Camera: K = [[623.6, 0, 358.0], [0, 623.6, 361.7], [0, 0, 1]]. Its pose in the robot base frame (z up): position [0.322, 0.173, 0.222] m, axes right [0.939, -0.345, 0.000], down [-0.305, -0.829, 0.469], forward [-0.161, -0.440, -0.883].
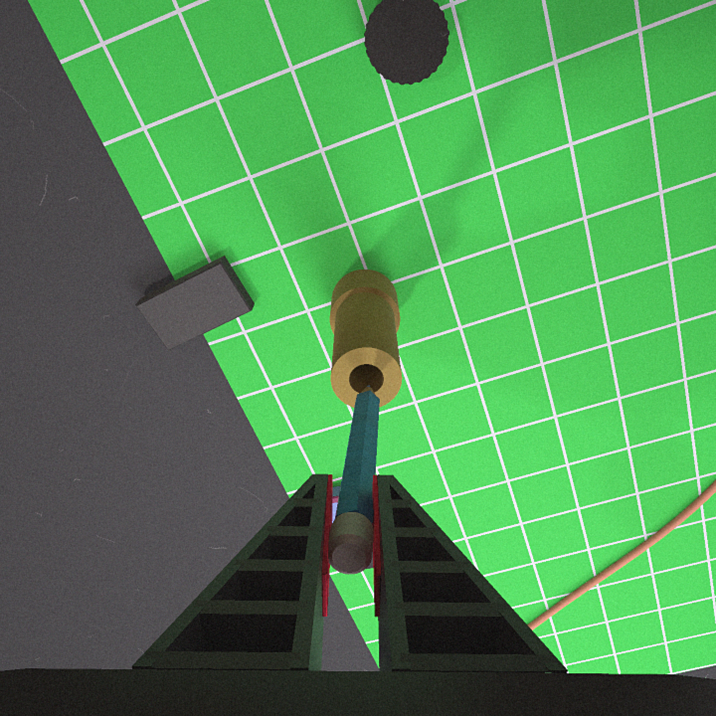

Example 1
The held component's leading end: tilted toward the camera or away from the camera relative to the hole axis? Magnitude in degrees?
away, 13 degrees
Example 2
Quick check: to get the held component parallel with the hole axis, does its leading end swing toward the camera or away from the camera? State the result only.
toward
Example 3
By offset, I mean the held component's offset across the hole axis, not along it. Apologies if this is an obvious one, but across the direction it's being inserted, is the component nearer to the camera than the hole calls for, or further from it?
further
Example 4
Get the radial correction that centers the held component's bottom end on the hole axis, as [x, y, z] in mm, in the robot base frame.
[-0.4, 1.2, 0.0]
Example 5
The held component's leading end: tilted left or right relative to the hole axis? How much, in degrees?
right, 3 degrees
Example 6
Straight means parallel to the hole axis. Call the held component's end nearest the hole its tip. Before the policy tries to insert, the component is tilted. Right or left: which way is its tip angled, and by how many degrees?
Right, 3 degrees
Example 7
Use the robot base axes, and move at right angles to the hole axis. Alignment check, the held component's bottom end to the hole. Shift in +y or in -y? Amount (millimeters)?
+y, 1 mm
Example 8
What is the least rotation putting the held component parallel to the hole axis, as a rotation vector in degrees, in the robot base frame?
[13, -2, 0]
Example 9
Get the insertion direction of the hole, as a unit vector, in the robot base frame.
[0.00, 0.00, -1.00]
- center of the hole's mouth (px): (366, 379)
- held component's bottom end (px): (368, 386)
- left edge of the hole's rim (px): (348, 379)
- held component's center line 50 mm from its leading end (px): (360, 456)
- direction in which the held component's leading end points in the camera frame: [0.05, -0.26, 0.96]
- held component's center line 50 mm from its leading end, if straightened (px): (372, 499)
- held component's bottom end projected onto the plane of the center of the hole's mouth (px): (368, 382)
